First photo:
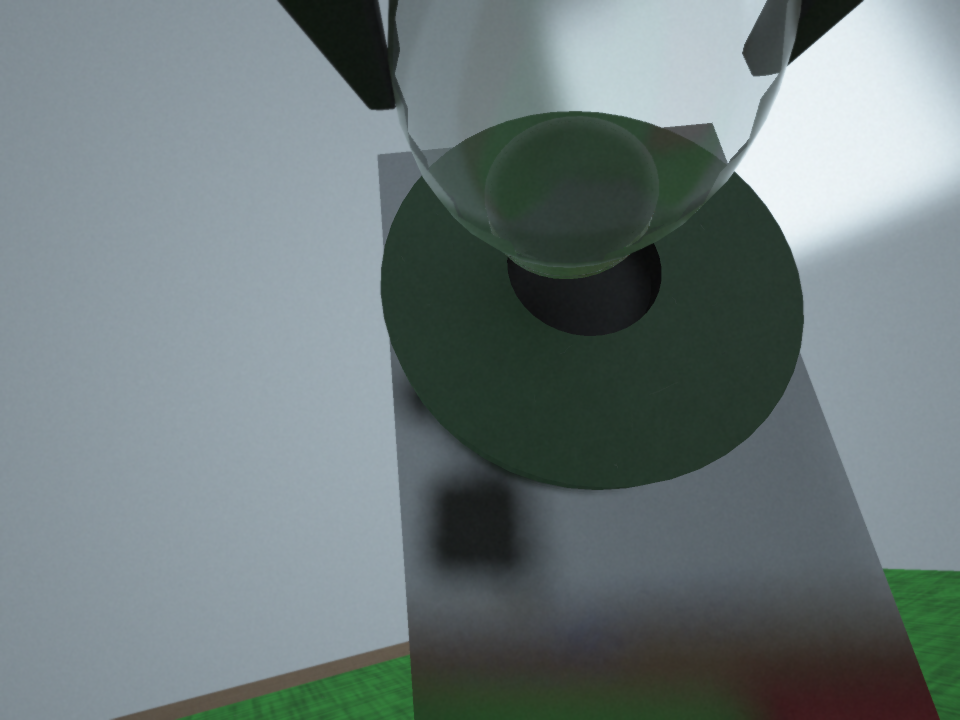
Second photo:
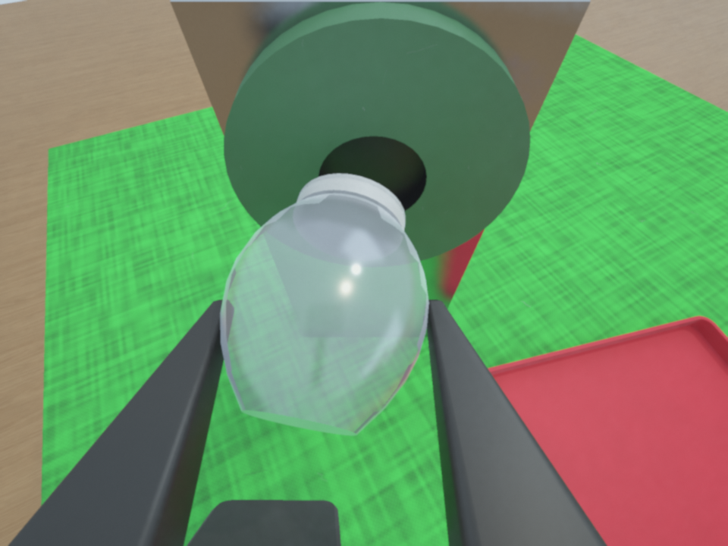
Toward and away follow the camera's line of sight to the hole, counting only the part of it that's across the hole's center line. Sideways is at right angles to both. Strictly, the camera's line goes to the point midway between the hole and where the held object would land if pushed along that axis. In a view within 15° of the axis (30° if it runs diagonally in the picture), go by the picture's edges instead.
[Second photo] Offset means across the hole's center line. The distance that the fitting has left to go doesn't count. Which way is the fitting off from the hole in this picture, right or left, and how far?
Left, 6 mm
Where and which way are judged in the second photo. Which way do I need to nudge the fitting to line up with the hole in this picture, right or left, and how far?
Right, 6 mm
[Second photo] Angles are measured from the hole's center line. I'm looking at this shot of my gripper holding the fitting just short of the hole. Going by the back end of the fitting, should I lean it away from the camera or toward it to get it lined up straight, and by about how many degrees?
Toward the camera, 3°
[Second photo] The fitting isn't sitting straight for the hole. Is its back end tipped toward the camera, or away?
Away
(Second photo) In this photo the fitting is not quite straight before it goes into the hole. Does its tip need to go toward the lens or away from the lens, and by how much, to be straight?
Away from the lens, 3°
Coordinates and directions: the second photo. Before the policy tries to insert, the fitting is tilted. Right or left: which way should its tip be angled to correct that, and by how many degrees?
Left, 10 degrees
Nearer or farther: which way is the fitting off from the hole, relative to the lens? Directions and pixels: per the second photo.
Nearer
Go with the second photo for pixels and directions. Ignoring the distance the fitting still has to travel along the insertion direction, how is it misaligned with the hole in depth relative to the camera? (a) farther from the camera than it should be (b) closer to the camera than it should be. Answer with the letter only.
b
